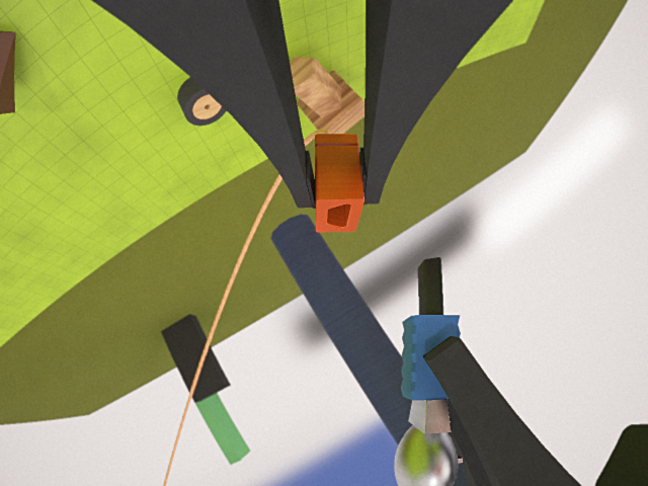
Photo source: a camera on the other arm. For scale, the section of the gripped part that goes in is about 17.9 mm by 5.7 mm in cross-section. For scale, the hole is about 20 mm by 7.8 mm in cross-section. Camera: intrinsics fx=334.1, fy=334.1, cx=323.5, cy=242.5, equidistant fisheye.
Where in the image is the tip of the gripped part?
x=427, y=263
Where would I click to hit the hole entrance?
x=338, y=217
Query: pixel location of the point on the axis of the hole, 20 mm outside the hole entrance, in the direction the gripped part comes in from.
x=340, y=270
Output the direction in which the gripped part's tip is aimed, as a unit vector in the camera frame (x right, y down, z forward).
[0.05, -0.94, 0.35]
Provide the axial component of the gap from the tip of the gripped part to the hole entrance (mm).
18
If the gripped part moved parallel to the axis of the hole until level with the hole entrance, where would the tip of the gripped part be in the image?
x=421, y=221
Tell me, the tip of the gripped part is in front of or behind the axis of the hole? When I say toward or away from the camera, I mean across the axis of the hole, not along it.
behind
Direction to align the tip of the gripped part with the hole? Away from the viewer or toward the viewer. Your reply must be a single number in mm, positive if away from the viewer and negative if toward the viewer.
-12
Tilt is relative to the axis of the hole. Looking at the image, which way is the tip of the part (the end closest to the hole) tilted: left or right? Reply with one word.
right
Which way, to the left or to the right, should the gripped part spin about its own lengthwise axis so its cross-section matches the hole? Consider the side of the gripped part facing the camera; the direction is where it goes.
right
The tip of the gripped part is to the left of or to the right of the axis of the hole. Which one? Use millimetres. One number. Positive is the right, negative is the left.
+31
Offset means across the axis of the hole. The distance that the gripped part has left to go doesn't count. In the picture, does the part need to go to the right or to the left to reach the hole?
It needs to go to the left.
